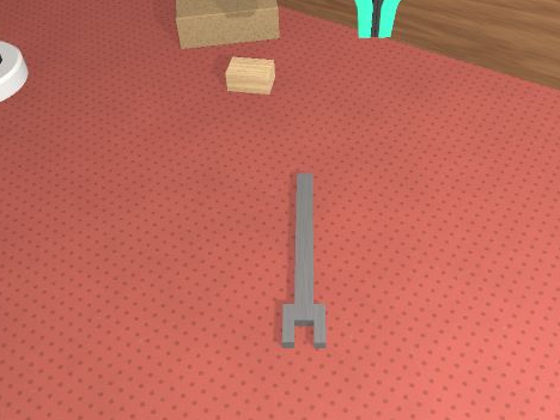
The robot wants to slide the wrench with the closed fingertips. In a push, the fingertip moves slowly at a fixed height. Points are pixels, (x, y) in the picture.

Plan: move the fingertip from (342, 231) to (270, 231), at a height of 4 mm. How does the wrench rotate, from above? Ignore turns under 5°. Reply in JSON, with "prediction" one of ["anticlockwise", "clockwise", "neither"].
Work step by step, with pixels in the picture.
In the picture, it goes mostly left.
The center of mass is at (304, 259).
The push's line passes above the center of mass.
Pushing left, above the center of mass, turns it counterclockwise.
Answer: {"prediction": "anticlockwise"}
